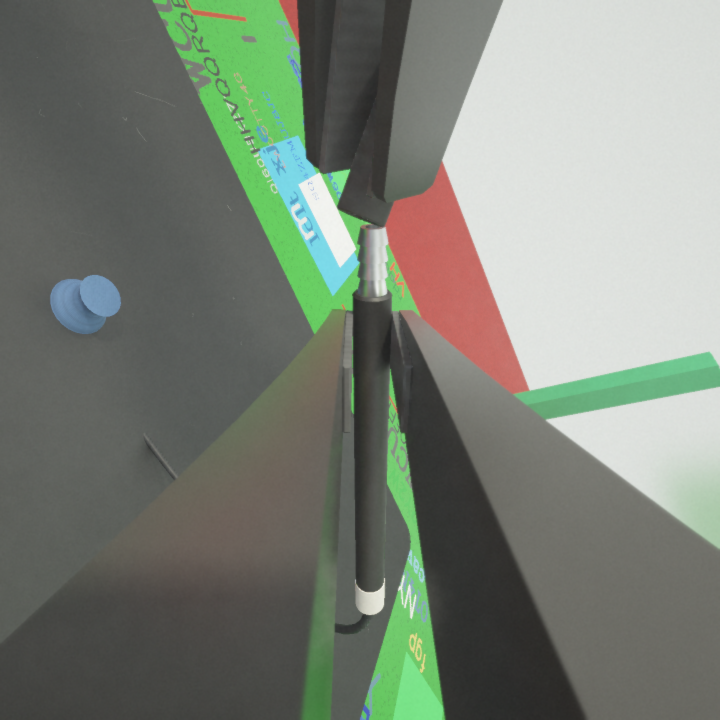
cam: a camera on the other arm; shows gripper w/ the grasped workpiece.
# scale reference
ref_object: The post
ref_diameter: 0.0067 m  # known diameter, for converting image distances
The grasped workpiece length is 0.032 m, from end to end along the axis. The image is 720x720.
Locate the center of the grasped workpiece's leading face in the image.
[360, 218]

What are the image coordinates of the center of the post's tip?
[372, 226]

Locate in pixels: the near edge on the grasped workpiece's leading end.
[362, 217]

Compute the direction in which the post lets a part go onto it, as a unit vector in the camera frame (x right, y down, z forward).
[0.01, 0.88, 0.47]

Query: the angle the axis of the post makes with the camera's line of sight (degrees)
77

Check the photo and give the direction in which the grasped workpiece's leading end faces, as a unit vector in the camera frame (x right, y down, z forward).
[-0.36, 0.91, 0.20]

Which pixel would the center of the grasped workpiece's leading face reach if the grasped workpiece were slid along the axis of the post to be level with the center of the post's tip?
[360, 230]

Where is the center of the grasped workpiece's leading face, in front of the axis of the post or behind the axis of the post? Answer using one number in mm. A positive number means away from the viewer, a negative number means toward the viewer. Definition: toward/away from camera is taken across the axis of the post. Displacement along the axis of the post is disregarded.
-3.2

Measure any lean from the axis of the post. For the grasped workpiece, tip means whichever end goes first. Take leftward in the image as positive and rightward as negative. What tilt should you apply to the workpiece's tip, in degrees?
-21°

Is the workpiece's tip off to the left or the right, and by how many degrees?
The left, 21°

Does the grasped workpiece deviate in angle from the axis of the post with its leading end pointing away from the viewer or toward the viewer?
toward

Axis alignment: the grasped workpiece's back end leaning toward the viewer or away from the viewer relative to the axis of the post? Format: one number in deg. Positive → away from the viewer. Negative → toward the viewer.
16
